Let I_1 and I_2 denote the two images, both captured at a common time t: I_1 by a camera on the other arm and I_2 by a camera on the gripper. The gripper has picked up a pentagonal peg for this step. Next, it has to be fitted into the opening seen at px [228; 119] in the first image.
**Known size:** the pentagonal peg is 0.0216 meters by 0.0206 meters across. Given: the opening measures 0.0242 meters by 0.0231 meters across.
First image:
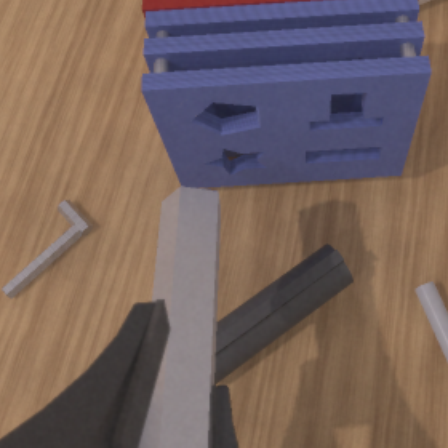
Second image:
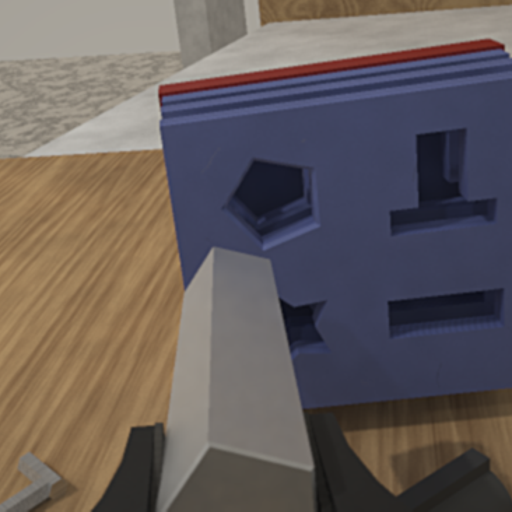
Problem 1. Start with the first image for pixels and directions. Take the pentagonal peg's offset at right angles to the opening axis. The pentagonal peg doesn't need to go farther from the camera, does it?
No, it doesn't.
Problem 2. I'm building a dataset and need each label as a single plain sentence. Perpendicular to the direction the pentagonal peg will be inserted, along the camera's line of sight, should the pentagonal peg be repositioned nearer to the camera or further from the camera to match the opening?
It should be repositioned nearer to the camera.
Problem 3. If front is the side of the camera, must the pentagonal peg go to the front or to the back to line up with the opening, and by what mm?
To the front, 11.1 mm.
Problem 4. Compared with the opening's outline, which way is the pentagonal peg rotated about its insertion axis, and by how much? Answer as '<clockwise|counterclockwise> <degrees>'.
clockwise 2
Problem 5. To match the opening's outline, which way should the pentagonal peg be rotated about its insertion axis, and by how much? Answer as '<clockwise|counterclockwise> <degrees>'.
counterclockwise 2
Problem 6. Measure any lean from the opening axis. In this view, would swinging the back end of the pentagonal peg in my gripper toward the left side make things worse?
Yes
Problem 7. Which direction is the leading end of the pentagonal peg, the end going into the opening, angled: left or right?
right
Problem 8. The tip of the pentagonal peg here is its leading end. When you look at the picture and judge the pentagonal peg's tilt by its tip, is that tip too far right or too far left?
The tip is too far right.
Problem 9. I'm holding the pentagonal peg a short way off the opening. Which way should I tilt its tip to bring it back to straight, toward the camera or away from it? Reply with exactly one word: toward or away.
toward
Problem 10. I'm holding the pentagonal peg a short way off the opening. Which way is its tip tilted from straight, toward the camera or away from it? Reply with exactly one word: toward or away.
away
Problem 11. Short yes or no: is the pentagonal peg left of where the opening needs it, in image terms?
Yes
